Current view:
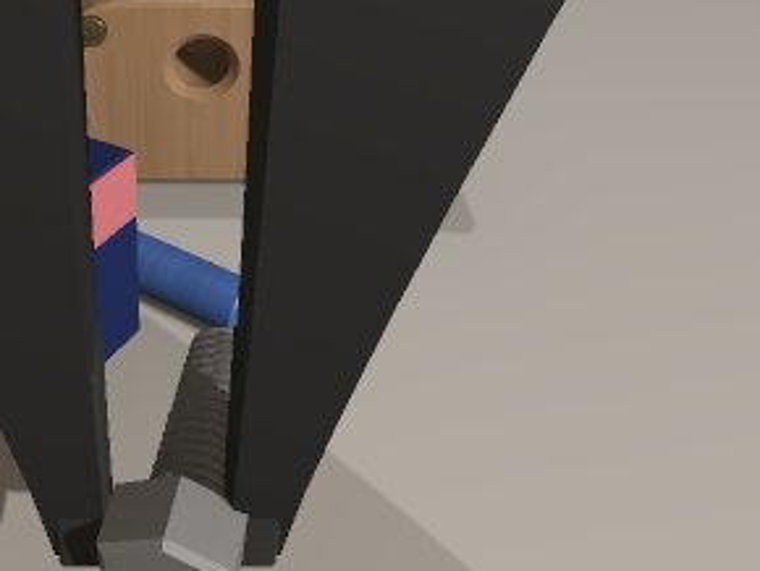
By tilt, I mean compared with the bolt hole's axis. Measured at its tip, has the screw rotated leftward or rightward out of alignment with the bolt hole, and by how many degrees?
Rightward, 14°

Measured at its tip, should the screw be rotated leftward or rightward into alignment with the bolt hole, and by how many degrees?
Leftward, 14°

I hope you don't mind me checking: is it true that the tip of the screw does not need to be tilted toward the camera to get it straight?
Yes

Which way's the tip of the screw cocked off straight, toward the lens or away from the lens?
Toward

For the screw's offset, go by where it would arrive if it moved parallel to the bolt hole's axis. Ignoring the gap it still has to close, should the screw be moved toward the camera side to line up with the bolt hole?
Yes

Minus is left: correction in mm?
-1.1 mm
